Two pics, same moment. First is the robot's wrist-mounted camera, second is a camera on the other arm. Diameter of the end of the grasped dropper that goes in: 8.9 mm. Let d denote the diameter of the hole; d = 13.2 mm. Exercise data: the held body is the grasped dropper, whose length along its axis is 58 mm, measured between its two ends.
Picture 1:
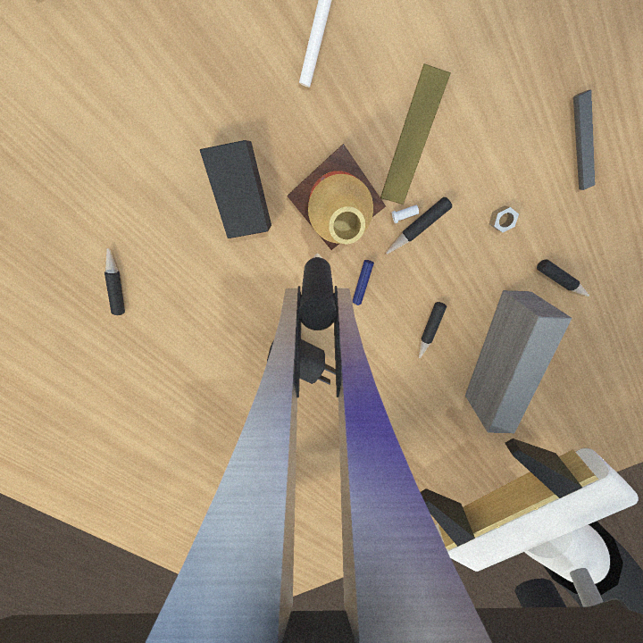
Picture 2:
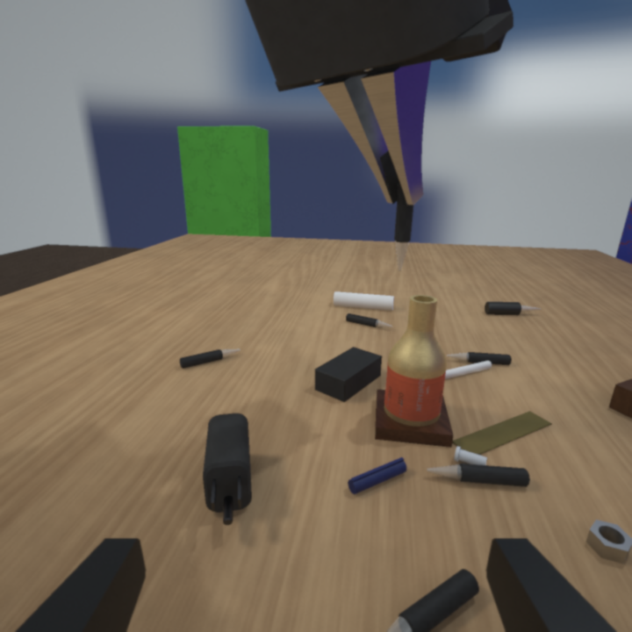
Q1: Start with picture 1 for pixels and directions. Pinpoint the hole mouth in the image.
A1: (347, 225)
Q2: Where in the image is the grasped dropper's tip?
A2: (317, 255)
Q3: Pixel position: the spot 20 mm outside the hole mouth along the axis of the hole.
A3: (351, 235)
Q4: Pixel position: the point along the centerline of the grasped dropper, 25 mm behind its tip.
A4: (317, 274)
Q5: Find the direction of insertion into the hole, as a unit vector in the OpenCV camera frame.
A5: [-0.01, -0.48, 0.88]
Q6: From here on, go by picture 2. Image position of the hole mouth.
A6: (423, 298)
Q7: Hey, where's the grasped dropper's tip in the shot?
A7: (399, 270)
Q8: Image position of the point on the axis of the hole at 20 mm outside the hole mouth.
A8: (426, 269)
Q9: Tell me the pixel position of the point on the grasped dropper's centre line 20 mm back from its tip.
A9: (402, 239)
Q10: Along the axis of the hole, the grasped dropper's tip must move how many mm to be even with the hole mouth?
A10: 17.8 mm
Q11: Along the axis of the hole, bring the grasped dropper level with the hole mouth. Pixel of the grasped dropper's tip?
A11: (397, 296)
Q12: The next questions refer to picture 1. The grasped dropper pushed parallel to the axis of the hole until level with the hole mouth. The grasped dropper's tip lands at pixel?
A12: (317, 244)
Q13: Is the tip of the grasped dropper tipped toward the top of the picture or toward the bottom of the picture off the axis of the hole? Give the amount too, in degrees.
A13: 0°
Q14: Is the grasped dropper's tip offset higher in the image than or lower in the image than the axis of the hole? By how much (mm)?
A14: lower, 9.0 mm
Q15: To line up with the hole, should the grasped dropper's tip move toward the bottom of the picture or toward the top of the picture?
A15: up
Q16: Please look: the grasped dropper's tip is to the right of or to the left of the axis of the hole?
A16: left
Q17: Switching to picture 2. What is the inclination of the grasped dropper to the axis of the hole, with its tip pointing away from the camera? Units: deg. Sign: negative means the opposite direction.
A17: 0
